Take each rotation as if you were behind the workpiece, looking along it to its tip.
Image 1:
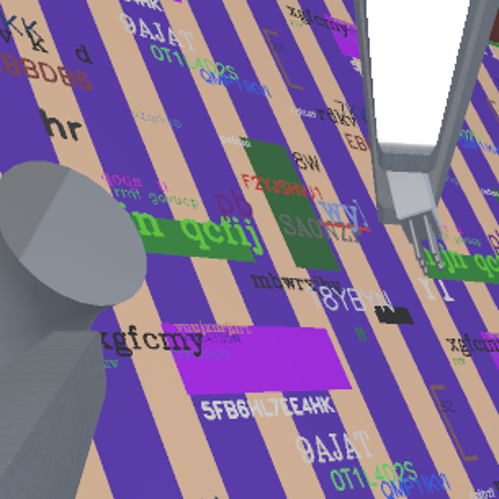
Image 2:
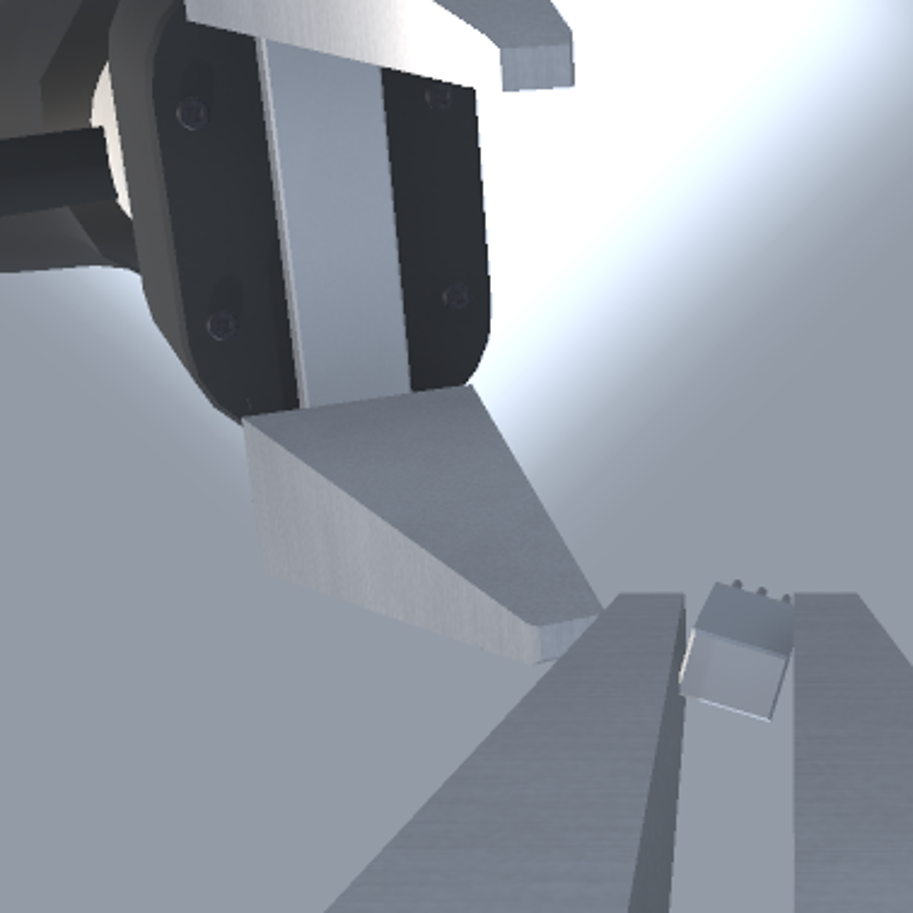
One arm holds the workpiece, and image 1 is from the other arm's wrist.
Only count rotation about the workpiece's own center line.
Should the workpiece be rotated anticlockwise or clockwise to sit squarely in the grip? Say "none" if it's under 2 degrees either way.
Anticlockwise
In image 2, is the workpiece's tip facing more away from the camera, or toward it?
Away
